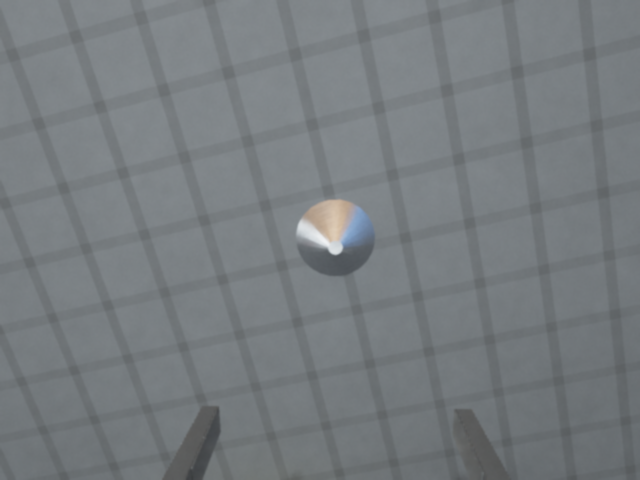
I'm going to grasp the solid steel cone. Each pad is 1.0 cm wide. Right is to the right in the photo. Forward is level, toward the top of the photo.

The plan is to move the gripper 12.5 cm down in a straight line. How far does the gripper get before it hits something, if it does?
About 10.4 cm
